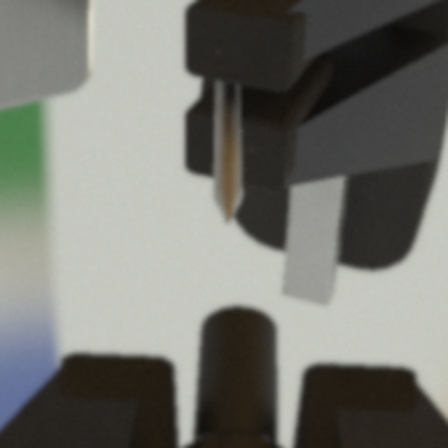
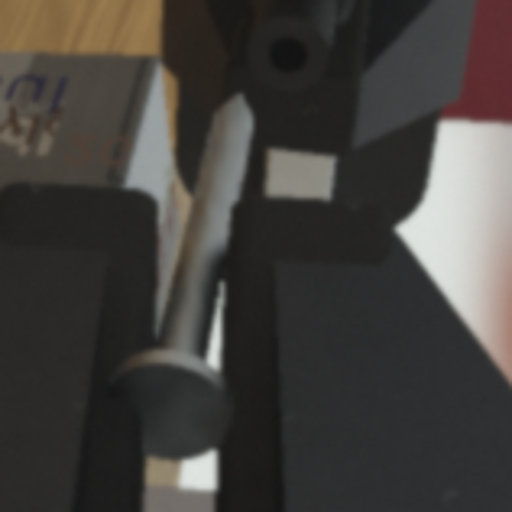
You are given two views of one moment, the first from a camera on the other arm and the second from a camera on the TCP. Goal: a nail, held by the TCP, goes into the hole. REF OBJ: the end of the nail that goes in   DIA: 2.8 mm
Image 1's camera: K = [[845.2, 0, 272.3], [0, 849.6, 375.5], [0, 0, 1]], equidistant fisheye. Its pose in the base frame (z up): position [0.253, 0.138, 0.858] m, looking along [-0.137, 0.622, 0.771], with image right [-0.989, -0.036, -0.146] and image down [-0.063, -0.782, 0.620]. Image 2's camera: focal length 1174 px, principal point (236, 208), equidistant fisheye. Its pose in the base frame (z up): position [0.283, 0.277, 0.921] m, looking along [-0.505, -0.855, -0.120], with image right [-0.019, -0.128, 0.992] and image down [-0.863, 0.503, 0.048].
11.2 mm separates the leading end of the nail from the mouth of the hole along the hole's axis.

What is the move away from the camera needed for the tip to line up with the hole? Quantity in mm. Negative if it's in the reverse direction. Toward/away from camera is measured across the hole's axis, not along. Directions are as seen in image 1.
2.7
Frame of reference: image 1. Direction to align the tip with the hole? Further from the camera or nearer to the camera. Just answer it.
further
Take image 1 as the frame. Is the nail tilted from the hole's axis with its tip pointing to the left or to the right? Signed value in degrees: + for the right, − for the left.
2
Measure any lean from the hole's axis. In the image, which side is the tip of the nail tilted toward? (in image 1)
Right
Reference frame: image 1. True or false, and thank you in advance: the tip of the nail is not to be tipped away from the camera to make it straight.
False
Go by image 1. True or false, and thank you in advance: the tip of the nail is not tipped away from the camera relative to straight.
True
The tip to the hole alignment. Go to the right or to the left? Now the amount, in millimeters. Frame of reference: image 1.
right, 1.5 mm
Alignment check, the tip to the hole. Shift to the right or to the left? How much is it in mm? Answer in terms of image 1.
right, 1.5 mm
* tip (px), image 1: (227, 222)
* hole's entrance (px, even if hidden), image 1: (239, 332)
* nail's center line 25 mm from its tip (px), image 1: (228, 88)
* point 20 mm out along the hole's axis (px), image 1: (244, 187)
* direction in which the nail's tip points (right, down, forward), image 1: [0.04, 0.76, -0.64]
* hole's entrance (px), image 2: (288, 54)
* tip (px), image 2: (239, 96)
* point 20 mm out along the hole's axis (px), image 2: (259, 178)
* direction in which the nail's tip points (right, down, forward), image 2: [0.10, -0.50, 0.86]
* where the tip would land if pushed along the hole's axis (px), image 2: (257, 35)
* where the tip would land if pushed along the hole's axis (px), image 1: (222, 310)
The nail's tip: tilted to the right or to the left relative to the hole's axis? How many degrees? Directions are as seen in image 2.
left, 2 degrees
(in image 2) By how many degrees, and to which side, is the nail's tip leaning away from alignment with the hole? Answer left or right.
2 degrees, left
